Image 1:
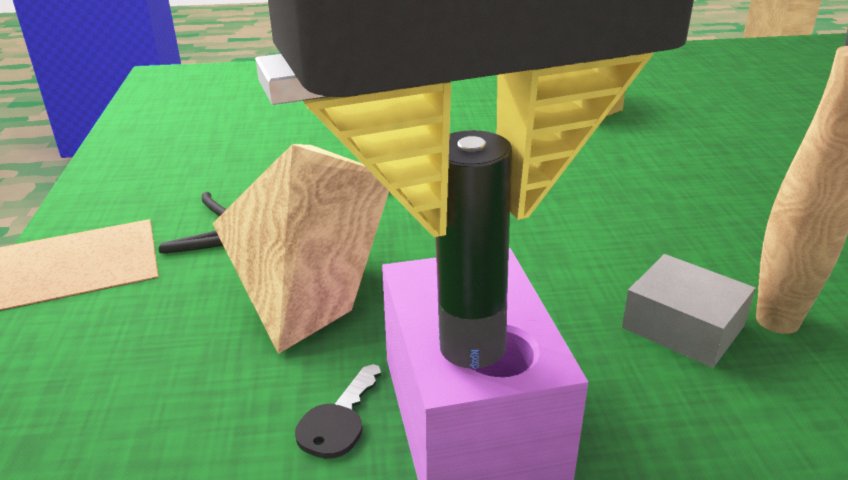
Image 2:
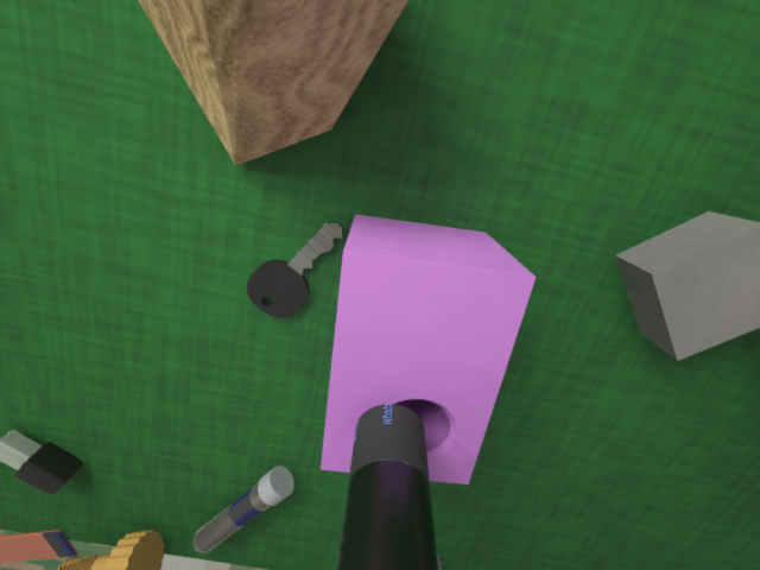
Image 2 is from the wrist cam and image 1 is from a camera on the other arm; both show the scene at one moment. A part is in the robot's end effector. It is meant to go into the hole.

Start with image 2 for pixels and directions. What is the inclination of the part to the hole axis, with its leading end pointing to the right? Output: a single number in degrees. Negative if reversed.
2

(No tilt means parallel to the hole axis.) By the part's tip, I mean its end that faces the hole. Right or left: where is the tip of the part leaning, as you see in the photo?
right

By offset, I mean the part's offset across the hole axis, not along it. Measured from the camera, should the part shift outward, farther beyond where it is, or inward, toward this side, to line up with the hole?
Outward
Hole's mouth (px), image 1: x=498, y=349
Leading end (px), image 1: x=472, y=346
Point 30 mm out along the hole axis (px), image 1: x=503, y=271
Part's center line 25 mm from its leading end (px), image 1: x=472, y=283
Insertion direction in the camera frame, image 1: [0.01, 0.85, 0.53]
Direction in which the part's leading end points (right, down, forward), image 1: [0.04, 0.83, 0.56]
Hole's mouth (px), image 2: x=415, y=431
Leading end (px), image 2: x=390, y=430
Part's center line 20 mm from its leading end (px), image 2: x=389, y=490
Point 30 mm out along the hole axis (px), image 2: x=426, y=528
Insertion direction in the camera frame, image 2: [0.00, -0.38, 0.93]
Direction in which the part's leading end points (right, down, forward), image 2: [0.04, -0.39, 0.92]
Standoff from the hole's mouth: 1.8 mm
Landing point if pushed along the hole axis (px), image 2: x=389, y=425
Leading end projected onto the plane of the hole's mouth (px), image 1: x=472, y=350
